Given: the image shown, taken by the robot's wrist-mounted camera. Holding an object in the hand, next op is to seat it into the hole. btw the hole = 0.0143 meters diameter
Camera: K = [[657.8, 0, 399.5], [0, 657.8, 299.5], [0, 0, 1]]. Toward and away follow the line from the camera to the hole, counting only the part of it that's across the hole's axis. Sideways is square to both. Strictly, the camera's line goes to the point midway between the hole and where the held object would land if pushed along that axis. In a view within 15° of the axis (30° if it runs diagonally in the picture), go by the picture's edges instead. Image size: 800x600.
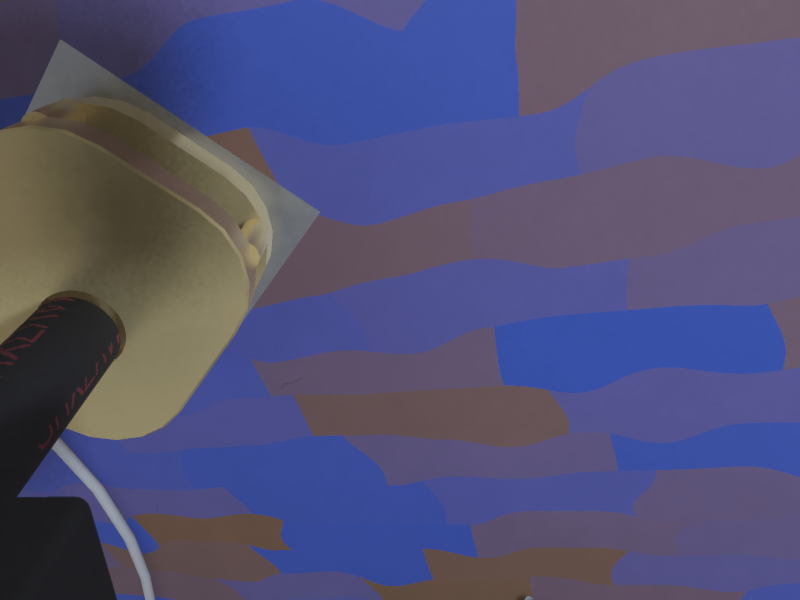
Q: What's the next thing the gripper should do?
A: It's lined up and straight, so guide it straight in.

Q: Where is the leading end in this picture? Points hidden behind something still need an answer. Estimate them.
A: (80, 330)

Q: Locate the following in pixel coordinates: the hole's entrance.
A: (80, 330)

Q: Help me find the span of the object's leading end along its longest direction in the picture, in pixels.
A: 72 px

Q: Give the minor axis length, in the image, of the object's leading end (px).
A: 55 px

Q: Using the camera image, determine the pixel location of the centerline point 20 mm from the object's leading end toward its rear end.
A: (16, 405)

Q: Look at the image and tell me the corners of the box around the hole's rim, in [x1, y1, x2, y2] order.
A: [34, 290, 125, 367]

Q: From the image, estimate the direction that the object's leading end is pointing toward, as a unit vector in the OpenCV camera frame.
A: [-0.01, -0.46, 0.89]

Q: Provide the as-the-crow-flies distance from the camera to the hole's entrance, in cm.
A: 11.7 cm

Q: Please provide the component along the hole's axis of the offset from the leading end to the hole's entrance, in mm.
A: 0.2 mm

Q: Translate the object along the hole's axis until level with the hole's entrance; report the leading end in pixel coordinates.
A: (80, 330)
